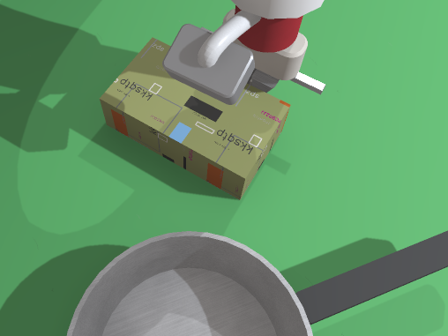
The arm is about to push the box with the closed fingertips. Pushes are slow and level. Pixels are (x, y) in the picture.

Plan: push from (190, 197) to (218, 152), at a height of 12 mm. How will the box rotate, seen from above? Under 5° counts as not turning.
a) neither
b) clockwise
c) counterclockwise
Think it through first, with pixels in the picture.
In the picture, it goes mostly up.
The center of mass is at (194, 115). Projected to the push's height, it's at (194, 121).
The push's line passes right of the center of mass.
Pushing up, right of the center of mass, turns it counterclockwise.
Answer: c
